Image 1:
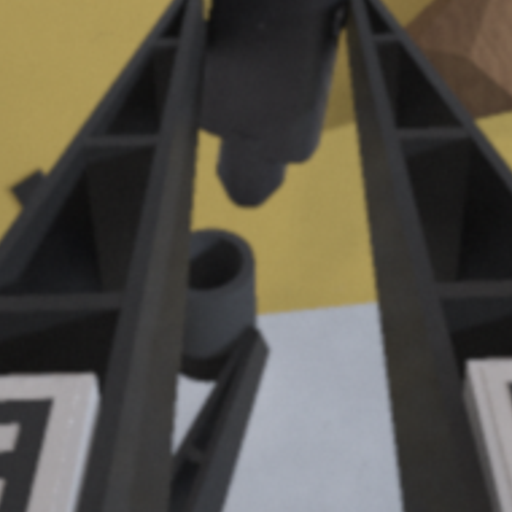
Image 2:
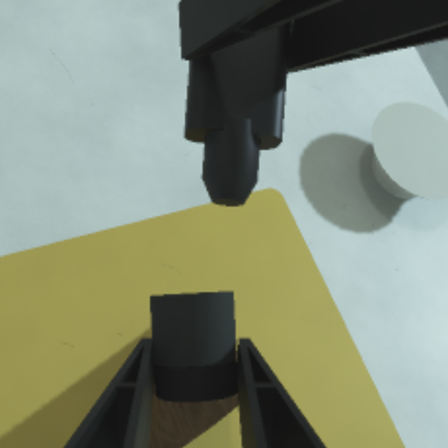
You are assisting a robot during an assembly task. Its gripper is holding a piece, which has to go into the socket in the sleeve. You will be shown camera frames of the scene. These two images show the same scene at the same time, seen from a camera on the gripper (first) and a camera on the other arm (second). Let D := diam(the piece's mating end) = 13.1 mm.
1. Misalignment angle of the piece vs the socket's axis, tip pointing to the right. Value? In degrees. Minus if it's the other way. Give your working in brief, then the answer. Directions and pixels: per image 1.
Tip at (247, 195)
30 mm back along its center line: (268, 60)
If it were straight, that would be at (241, 60)
The difference has a component of 26.4 px to the right
At about 5.78 px/mm, that's 26.4 / 5.78 = 4.6 mm
Its back end leans asin(4.6 / 30) = 9° that way, so its tip points to the left
Final answer: -9
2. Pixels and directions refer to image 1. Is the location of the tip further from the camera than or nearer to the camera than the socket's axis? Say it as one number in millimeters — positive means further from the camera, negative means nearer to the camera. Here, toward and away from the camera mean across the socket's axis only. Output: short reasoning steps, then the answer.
Image 1: tip at (247, 195), socket at (206, 262)
Image 2: tip at (228, 202), socket at (191, 293)
Let g be the gap along the axis, d the offset away from image 1's camera, and s the offset to the right in image 1
s ≈ 8.6 mm
In image 1 it looks 11.3 mm out along the axis: 0.71 g + 0.7 d - 0.02 s = 11.3
In image 2 it looks 20.7 mm out along the axis: 1.0 g + 0.01 d + 0.01 s = 20.7
Solving: g = 20.7 mm, d = -4.6 mm
Final answer: -4.6
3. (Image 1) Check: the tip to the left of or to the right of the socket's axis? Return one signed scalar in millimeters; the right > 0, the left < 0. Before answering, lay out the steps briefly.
Tip at (247, 195), socket at (206, 262)
Gap along the axis ≈ 20.7 mm
Pushed straight in, it lands at (250, 275)
Its miss has a component of 42.9 px to the right
Scale that way ≈ 5.02 px/mm
Offset = 42.9 / 5.02 = 8.5 mm
Final answer: 8.5
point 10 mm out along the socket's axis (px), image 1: (204, 224)
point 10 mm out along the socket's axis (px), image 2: (189, 250)
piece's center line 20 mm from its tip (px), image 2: (234, 117)
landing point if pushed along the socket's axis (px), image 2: (232, 291)
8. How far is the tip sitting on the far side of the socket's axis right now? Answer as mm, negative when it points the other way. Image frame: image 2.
1.4
